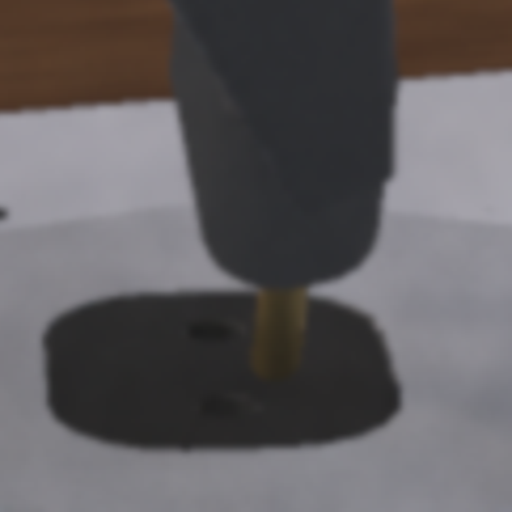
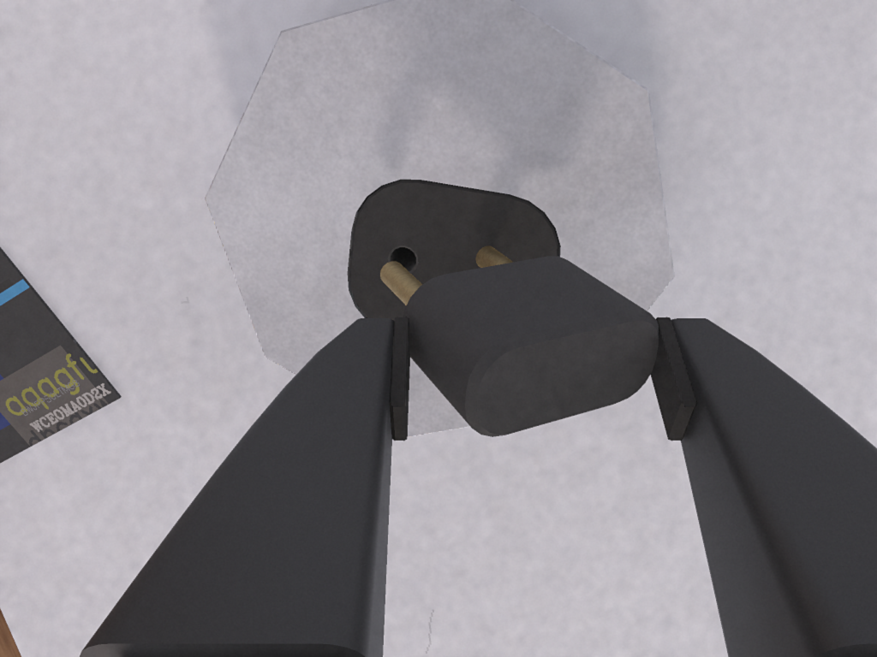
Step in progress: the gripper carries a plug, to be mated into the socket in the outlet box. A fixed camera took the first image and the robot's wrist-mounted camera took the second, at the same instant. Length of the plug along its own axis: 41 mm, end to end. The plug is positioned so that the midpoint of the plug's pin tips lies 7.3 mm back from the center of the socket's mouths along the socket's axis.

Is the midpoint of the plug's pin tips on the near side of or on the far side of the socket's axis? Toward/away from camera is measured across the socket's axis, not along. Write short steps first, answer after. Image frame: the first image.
The first image: tip at (258, 282), socket at (221, 366)
The second image: tip at (439, 263), socket at (451, 268)
Let g be the gap along the axis, d the offset away from the first image's camera, and s the offset to the right in the first image
s ≈ 3.0 mm
In the first image it looks 7.7 mm out along the axis: 0.93 g + 0.36 d = 7.7
In the second image it looks -2.5 mm across the axis (right is positive): -1.0 d + 0.01 s = -2.5
Solving: g = 7.3 mm, d = 2.5 mm
Answer: far side
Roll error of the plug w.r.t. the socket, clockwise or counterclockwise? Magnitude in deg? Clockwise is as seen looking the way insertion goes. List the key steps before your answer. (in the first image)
Across its tip, its midline runs from (235, 285) to (280, 279)
Matched to the socket, that would run from (235, 283) to (280, 281)
So it's rolled about 7° counterclockwise
Answer: 7° counterclockwise
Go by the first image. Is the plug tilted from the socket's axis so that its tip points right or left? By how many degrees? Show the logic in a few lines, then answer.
Tip at (258, 282)
10 mm back along its center line: (265, 214)
If it were straight, that would be at (263, 179)
The difference has a component of 3.4 px right
At about 10.91 px/mm, that's 3.4 / 10.91 = 0.3 mm
Its back end leans asin(0.3 / 10) = 2° that way, so its tip points left
Answer: 2° left
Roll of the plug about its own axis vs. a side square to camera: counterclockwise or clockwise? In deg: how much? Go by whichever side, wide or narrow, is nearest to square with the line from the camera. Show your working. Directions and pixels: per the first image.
Across its tip, its midline runs from (235, 285) to (280, 279)
Square to the camera, that would run from (235, 280) to (280, 283)
So it's rolled about 14° counterclockwise
Answer: 14° counterclockwise
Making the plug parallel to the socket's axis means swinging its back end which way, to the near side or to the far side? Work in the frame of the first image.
far side
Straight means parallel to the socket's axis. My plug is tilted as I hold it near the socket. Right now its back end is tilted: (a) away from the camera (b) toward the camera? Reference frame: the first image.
b
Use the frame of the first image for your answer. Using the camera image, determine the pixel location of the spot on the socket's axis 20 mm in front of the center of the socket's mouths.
(232, 159)
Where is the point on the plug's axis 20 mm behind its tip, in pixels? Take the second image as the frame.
(494, 310)
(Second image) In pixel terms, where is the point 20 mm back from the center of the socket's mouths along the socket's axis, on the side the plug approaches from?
(441, 308)
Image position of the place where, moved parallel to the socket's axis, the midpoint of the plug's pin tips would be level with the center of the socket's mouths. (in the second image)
(442, 251)
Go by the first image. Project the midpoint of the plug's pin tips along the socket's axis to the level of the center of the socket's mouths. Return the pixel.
(253, 356)
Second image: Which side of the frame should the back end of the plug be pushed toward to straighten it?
Left
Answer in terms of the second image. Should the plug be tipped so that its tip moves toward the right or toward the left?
Its tip should move toward the right.
